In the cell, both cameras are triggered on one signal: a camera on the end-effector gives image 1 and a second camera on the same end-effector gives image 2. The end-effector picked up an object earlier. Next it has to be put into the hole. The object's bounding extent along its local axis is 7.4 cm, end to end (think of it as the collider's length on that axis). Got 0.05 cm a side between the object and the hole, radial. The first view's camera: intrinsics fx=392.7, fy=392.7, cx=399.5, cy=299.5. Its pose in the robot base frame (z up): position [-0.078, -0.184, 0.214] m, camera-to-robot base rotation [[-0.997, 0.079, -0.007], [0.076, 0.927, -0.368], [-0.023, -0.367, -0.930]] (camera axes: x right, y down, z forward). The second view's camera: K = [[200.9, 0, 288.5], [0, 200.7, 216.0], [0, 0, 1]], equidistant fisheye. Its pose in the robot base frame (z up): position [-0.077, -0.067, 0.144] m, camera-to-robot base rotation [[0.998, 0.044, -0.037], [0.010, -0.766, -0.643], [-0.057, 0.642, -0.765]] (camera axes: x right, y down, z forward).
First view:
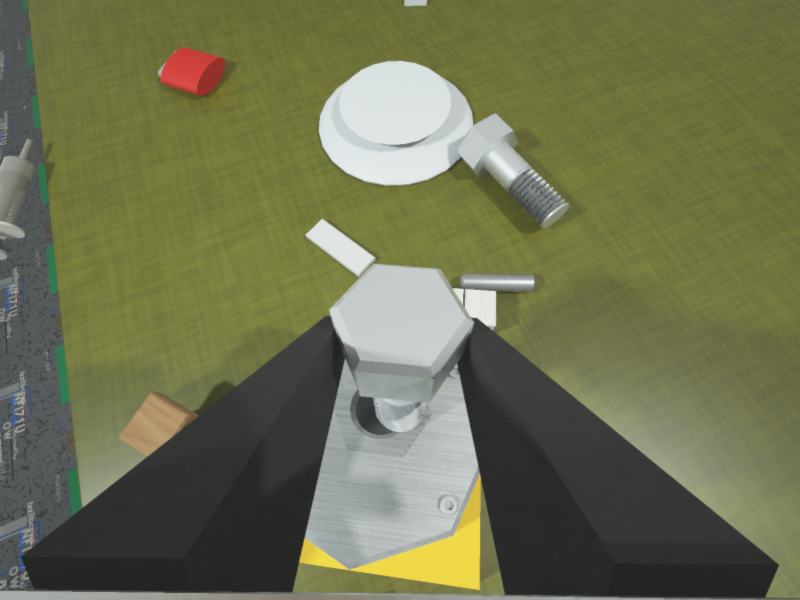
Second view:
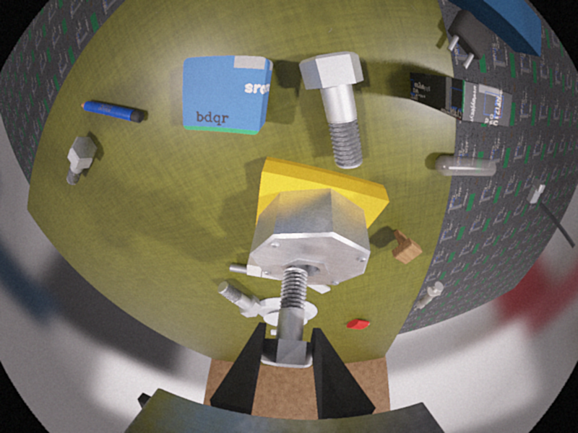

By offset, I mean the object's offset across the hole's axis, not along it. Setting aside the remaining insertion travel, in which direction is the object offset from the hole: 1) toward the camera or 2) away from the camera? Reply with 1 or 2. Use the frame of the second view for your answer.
1
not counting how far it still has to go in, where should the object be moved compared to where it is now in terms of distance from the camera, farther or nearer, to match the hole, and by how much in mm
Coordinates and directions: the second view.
farther, 1.8 mm
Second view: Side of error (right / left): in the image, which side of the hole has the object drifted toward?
Left
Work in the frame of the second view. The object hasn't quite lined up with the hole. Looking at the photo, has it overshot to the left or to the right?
It has overshot to the left.
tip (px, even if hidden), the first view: [400, 407]
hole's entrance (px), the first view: [381, 407]
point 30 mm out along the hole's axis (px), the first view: [377, 379]
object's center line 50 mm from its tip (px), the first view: [400, 353]
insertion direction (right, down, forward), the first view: [0.00, 0.55, 0.84]
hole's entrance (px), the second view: [305, 270]
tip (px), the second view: [295, 272]
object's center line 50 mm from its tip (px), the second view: [289, 334]
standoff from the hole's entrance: 2.8 mm
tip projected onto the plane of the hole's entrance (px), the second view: [295, 269]
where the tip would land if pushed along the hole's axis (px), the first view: [400, 410]
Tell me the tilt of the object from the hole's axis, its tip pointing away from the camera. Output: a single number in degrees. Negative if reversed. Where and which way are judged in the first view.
0
